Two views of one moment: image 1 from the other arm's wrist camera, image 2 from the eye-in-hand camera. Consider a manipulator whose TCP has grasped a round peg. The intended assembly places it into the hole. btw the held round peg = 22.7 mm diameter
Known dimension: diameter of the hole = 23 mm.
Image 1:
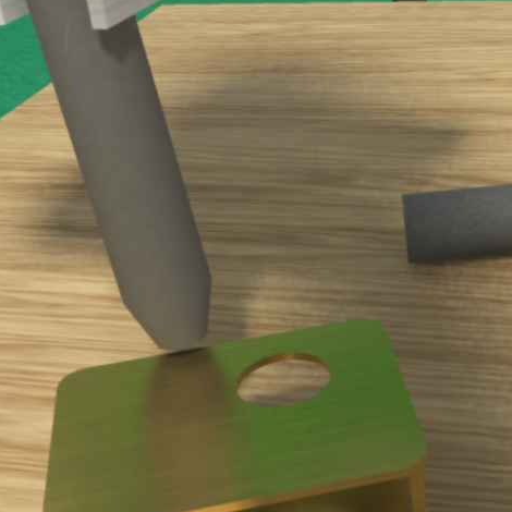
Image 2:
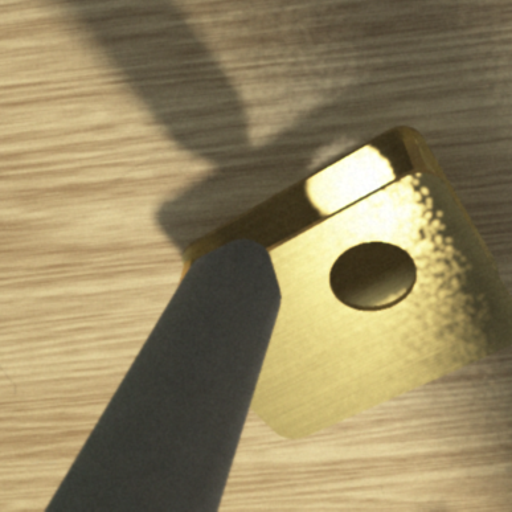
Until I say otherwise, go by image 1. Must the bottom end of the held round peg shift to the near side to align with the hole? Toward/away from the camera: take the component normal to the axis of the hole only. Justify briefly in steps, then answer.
Image 1: leading end at (182, 338), hole at (283, 378)
Image 2: leading end at (246, 262), hole at (372, 277)
Let g be the gap along the axis, d the offset away from image 1's camera, and s the offset to the right in image 1
s ≈ -22.5 mm
In image 1 it looks 14.6 mm out along the axis: 0.84 g + 0.55 d + 0.03 s = 14.6
In image 2 it looks -9.1 mm out along the axis: 0.62 g - 0.73 d - 0.3 s = -9.1
Solving: g = 2.6 mm, d = 23.9 mm
Answer: Yes

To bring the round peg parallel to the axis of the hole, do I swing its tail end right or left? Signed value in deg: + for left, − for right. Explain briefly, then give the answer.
Leading end at (182, 338)
50 mm back along its center line: (125, 153)
If it were straight, that would be at (145, 158)
The difference has a component of 19.6 px left
At about 4.29 px/mm, that's 19.6 / 4.29 = 4.6 mm
Its tail end leans asin(4.6 / 50) = 5° that way, so its leading end points right
Answer: -5

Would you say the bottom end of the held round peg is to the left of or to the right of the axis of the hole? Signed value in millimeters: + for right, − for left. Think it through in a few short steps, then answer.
Leading end at (182, 338), hole at (283, 378)
Gap along the axis ≈ 2.4 mm
Pushed straight in, it lands at (184, 346)
Its miss has a component of 91.7 px left
Scale that way ≈ 4.08 px/mm
Offset = 91.7 / 4.08 = 22.5 mm
Answer: -22.5

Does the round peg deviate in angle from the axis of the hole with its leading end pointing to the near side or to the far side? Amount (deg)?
Near side, 8°
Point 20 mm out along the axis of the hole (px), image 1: (271, 307)
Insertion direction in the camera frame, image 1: [0.09, 0.89, 0.46]
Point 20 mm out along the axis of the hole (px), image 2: (382, 330)
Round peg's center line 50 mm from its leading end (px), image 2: (178, 414)
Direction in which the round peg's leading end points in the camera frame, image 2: [0.12, -0.44, 0.89]
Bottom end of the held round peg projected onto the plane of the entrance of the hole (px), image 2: (247, 256)

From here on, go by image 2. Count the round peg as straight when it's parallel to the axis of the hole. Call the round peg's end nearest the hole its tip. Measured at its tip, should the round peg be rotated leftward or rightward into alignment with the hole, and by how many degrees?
Leftward, 9°

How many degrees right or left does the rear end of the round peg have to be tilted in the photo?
9° right.
